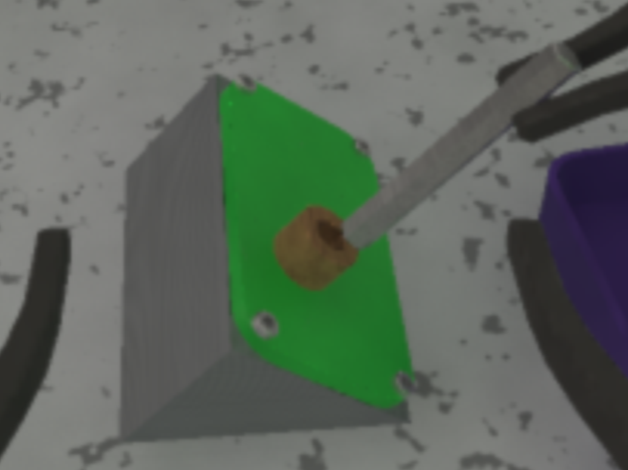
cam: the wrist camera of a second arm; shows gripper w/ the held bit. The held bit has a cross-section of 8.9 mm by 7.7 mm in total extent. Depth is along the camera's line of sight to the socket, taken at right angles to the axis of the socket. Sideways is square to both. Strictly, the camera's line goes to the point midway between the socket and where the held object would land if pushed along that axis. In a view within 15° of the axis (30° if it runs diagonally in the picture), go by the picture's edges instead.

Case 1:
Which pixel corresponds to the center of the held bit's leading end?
[353, 236]

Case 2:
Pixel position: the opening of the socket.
[331, 234]

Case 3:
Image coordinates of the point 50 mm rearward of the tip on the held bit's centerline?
[505, 107]

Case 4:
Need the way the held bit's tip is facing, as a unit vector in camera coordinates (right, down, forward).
[-0.60, 0.57, 0.56]

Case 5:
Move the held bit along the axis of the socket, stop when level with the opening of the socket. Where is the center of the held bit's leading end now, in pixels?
[338, 249]

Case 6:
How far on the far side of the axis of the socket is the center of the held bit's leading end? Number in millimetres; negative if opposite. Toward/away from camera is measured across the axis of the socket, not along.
-2.2

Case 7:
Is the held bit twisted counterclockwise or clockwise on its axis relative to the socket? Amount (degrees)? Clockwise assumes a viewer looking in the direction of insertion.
Hard to tell from this view: probably between 3 deg clockwise and 36 deg counterclockwise. A closer look or another angle would help.

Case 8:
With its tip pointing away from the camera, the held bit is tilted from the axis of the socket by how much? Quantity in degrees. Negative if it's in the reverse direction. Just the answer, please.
0
